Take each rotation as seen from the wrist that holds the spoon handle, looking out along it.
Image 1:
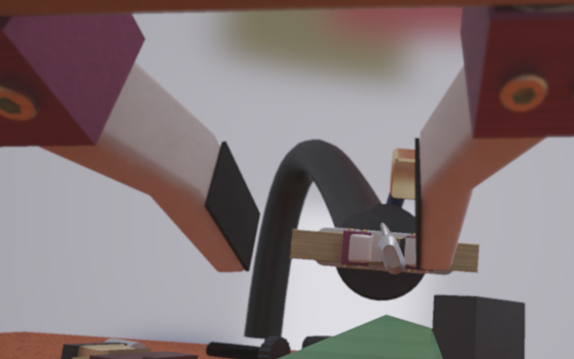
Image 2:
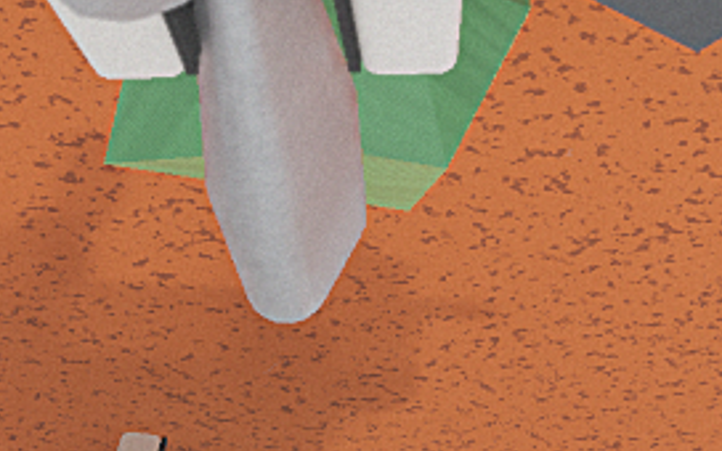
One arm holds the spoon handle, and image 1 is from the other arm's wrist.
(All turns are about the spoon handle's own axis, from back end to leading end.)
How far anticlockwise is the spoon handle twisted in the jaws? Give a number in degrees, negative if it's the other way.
-27
